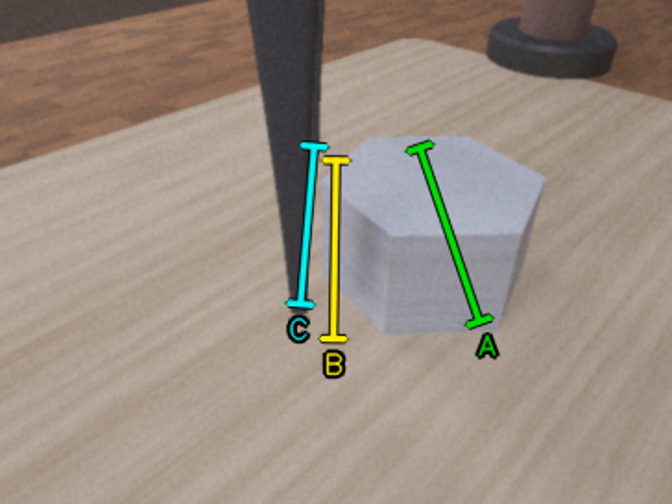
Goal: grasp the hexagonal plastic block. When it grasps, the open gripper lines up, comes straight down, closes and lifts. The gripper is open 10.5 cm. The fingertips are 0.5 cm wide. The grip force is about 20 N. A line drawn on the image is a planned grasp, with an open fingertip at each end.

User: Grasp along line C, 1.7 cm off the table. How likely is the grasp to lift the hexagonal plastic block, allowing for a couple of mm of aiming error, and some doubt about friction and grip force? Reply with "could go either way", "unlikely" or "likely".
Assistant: unlikely
